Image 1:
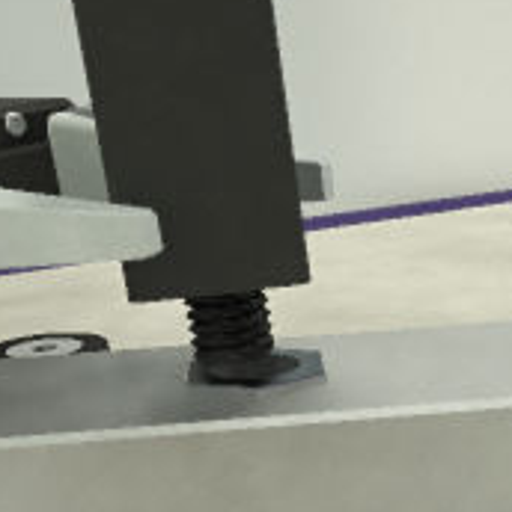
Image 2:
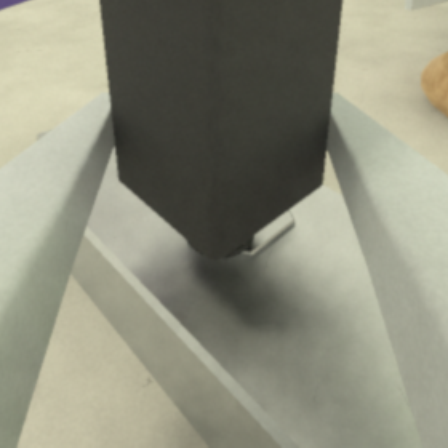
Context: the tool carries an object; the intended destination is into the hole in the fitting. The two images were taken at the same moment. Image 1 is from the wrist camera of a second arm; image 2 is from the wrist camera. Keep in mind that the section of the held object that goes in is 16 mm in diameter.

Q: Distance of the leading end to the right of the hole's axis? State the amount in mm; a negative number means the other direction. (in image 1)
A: -3.6

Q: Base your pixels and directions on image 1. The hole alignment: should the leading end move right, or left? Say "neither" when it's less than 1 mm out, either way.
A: Right

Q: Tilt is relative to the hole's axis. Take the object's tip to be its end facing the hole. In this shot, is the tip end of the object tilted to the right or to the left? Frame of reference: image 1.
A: It's tilted to the right.

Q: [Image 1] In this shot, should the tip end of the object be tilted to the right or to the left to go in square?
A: It should be tilted to the left.

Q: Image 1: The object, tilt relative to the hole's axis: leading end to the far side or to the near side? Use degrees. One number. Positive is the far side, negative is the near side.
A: 1.3

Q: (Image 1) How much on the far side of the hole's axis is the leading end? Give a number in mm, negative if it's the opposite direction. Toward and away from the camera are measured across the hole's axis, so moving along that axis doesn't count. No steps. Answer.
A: 8.6

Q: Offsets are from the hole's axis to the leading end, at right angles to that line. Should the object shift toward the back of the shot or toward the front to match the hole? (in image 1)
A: Toward the front

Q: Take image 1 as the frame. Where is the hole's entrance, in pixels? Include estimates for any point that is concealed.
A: [255, 366]

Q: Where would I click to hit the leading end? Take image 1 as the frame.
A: [234, 353]

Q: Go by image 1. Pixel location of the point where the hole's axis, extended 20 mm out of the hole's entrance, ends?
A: [243, 257]

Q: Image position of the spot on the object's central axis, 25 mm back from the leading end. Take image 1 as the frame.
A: [213, 220]

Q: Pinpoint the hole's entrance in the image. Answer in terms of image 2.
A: [234, 209]

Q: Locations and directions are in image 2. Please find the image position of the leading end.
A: [219, 233]

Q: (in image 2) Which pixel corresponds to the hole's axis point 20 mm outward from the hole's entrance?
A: [231, 139]

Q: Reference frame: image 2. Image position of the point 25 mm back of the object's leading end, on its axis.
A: [219, 140]

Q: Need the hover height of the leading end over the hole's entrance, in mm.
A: 0.5

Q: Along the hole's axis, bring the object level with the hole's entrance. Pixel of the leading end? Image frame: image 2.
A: [220, 235]

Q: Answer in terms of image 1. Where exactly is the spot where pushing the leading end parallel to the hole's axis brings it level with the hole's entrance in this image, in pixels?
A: [234, 355]

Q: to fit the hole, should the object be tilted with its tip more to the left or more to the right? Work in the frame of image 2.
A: right

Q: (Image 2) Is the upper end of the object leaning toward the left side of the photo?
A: No
